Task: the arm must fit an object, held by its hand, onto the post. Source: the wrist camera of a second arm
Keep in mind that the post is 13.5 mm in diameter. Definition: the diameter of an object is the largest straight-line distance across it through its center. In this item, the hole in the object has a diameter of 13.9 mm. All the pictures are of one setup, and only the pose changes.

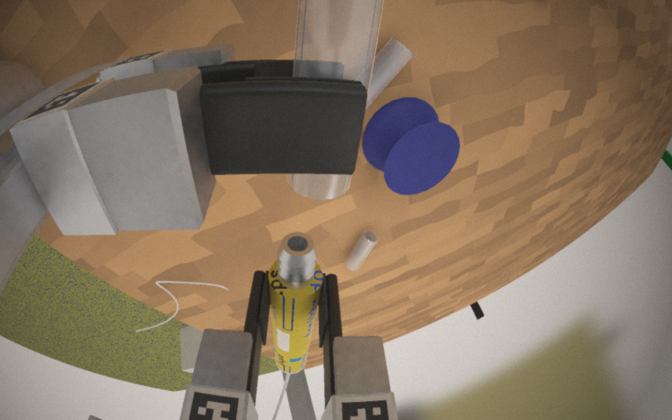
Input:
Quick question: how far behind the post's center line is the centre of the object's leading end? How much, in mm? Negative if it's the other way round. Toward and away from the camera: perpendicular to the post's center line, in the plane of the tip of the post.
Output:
1

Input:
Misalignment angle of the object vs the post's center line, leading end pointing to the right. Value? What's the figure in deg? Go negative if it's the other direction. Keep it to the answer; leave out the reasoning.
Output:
-1
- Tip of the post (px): x=297, y=243
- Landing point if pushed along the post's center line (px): x=311, y=243

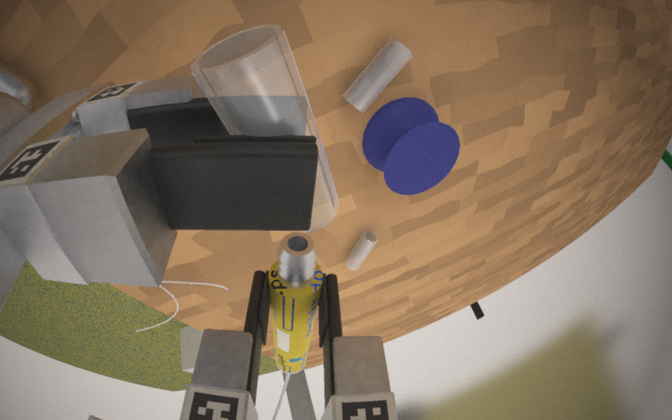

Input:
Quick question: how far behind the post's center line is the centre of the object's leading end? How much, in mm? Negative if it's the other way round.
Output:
0

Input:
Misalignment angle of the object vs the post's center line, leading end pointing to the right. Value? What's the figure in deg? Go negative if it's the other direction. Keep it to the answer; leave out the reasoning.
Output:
18
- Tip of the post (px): x=297, y=243
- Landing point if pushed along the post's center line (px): x=306, y=243

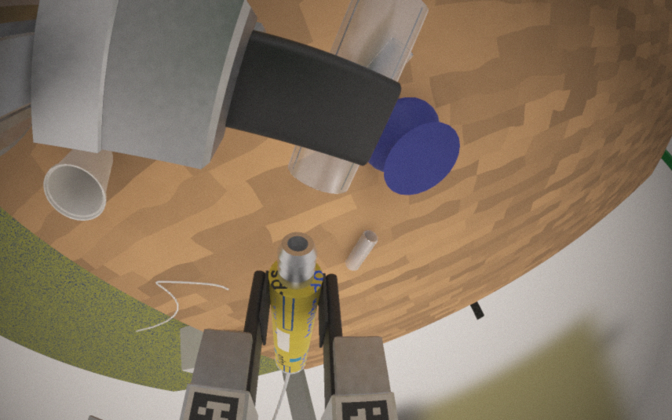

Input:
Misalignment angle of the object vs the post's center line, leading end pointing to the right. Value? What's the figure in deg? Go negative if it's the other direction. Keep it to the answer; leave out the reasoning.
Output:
-15
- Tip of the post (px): x=297, y=243
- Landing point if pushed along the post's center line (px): x=310, y=244

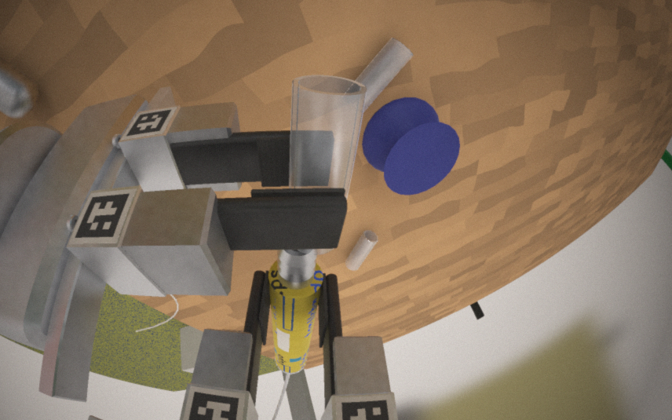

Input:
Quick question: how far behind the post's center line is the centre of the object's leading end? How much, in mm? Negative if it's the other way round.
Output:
3

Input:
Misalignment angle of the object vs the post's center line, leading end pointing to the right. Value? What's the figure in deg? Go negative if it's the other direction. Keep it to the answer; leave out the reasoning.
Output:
0
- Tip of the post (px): x=297, y=243
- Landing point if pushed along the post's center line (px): x=313, y=237

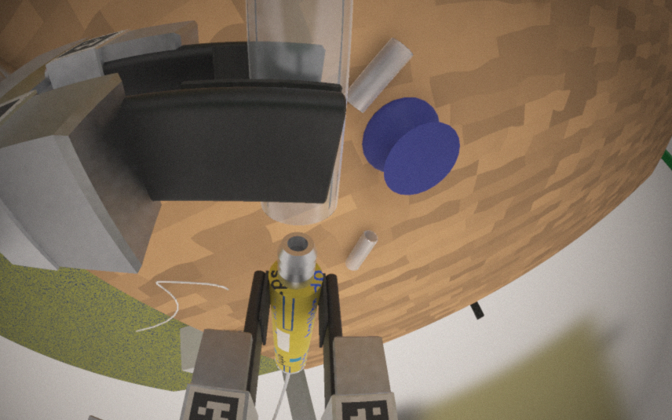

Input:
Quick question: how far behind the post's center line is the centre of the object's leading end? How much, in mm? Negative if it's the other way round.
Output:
-13

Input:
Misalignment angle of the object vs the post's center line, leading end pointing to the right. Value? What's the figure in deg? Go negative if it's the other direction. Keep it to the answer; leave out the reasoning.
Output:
3
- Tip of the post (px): x=297, y=243
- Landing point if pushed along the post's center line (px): x=294, y=276

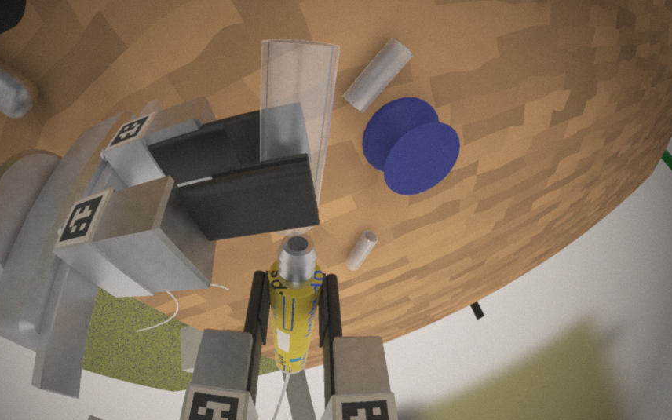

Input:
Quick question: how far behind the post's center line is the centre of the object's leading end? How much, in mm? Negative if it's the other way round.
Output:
1

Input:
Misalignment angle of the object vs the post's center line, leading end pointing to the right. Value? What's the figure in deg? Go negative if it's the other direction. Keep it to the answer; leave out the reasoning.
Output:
-1
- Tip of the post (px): x=297, y=243
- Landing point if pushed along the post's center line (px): x=287, y=240

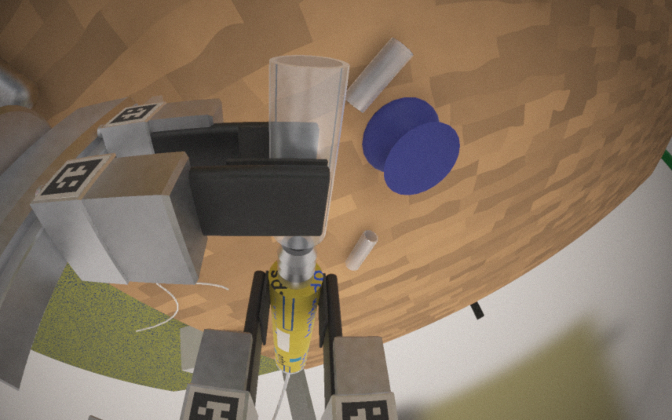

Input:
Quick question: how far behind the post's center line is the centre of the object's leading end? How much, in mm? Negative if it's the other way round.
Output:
0

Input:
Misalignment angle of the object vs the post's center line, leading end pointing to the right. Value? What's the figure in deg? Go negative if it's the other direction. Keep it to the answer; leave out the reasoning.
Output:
0
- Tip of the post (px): x=297, y=243
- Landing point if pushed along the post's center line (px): x=297, y=243

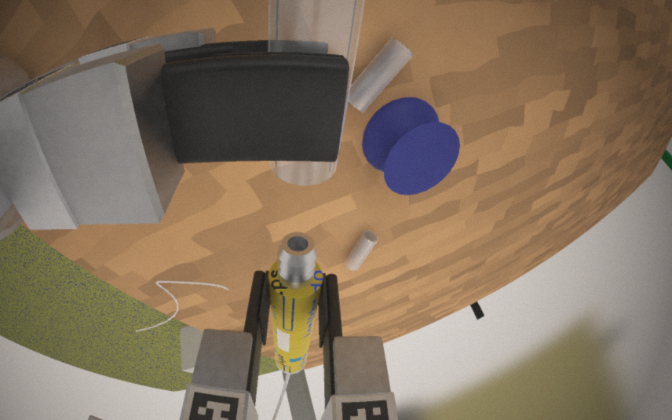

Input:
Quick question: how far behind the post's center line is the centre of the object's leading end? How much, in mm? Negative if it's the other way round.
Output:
0

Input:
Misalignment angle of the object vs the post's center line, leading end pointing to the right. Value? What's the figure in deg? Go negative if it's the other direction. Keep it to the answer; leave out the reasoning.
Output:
-1
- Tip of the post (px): x=297, y=243
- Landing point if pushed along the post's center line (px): x=297, y=243
